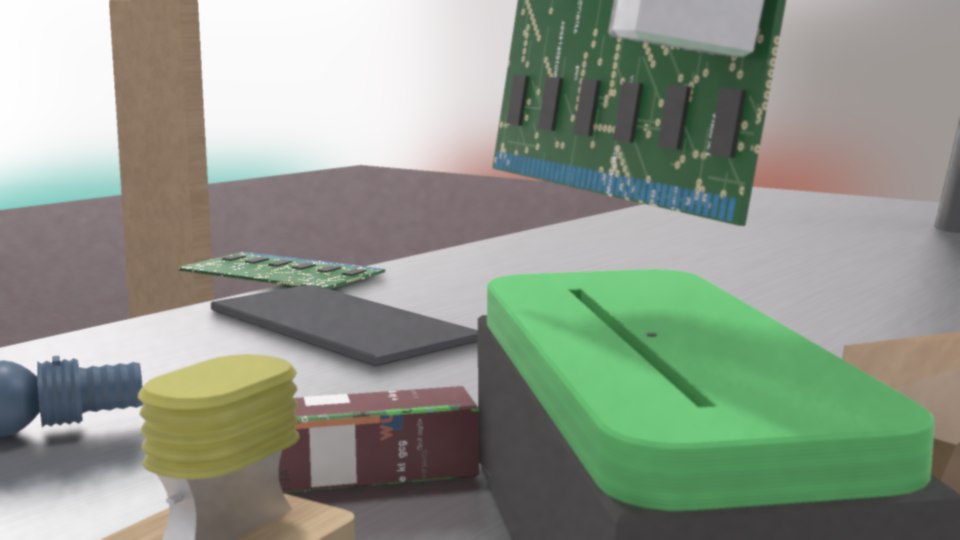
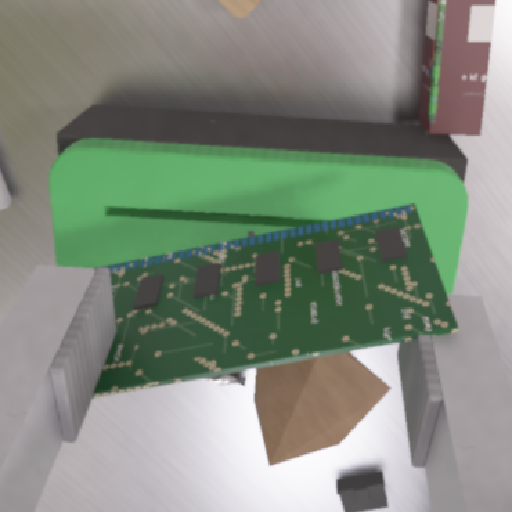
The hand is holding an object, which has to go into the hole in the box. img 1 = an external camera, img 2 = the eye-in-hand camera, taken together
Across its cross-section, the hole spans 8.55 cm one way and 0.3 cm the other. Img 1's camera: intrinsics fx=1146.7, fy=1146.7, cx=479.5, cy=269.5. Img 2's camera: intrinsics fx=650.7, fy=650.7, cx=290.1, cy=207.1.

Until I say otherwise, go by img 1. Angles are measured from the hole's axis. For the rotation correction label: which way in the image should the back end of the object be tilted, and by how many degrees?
Left, 8°
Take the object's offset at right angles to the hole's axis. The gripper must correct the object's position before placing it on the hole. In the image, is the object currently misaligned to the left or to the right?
To the left
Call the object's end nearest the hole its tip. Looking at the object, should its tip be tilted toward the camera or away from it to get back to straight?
away
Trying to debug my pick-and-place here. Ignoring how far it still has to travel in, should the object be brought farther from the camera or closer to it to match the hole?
Farther
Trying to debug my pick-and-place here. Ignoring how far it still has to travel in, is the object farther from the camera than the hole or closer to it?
Closer
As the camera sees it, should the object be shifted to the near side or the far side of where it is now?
the far side
